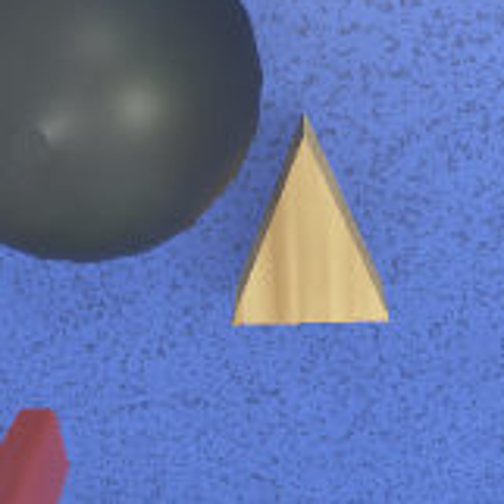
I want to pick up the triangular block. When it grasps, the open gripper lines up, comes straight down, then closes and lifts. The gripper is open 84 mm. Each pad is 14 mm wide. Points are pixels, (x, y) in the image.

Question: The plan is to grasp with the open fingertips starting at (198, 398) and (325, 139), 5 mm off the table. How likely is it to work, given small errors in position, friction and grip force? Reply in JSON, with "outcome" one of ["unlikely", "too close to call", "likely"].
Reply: {"outcome": "too close to call"}
